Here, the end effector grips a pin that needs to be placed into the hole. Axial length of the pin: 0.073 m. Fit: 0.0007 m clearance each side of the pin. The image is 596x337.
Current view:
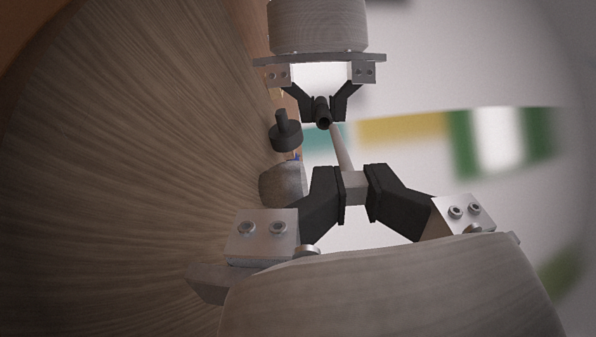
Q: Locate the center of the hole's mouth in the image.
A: [324, 122]

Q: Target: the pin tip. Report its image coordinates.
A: [333, 127]

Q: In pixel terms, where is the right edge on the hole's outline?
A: [329, 121]

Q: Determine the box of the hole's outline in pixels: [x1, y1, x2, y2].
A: [318, 117, 329, 127]

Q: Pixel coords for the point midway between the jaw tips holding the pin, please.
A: [350, 179]

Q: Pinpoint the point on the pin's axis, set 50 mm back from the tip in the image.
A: [345, 165]

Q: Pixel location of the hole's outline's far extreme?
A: [325, 127]

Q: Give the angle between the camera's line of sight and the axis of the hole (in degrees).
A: 20 deg

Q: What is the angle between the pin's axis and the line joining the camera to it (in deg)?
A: 21 deg

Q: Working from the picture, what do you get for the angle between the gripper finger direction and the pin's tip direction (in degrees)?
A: 0 deg

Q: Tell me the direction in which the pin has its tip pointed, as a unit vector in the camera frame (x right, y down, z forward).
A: [0.03, -0.52, 0.86]

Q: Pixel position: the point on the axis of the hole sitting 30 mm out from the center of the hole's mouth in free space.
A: [327, 141]

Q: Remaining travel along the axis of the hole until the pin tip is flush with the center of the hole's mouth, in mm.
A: 0.9 mm

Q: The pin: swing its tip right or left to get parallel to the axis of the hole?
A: right

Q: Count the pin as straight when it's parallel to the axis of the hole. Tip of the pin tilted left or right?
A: Left

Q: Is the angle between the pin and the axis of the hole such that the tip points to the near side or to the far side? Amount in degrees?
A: far side, 1 deg

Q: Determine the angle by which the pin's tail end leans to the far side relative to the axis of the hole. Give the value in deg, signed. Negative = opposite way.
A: -1

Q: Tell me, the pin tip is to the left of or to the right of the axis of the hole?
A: right

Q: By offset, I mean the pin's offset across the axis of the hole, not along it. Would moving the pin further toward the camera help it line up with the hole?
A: Yes
